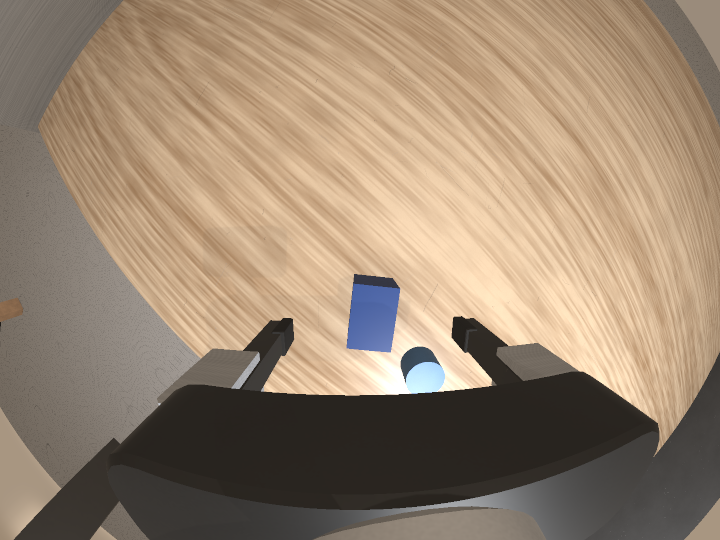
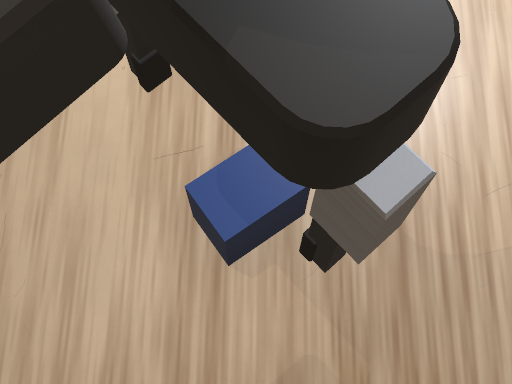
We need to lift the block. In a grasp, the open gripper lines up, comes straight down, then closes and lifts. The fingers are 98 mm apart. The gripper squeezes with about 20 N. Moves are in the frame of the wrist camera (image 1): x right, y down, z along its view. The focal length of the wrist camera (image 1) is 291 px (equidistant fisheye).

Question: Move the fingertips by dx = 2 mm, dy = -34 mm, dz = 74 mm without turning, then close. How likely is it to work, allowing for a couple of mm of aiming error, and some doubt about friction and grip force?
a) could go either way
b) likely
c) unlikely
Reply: c

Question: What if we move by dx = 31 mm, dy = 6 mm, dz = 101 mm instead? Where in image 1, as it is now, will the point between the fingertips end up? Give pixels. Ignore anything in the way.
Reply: [401, 314]

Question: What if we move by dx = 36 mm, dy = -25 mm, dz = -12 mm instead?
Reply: [437, 289]
